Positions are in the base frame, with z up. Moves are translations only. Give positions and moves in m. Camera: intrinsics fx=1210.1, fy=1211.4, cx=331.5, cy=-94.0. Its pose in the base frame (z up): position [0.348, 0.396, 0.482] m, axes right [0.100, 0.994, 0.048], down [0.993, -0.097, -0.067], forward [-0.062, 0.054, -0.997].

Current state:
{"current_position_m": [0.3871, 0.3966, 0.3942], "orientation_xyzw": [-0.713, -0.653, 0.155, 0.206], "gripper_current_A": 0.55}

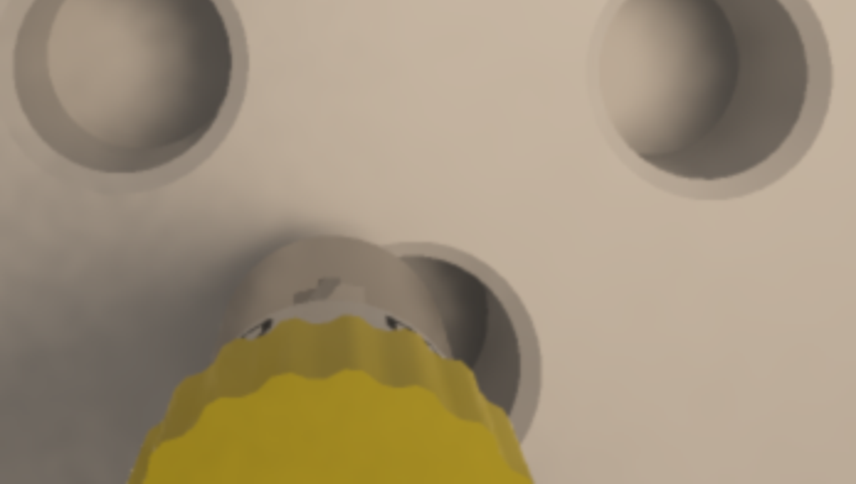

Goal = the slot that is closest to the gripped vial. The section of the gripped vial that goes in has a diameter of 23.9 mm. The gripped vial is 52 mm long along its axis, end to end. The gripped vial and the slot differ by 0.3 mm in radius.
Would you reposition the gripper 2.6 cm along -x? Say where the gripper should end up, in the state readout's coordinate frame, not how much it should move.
[0.3611, 0.3966, 0.3942]
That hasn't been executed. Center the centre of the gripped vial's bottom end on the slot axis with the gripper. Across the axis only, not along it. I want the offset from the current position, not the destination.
[0.0054, 0.0089, 0.0000]
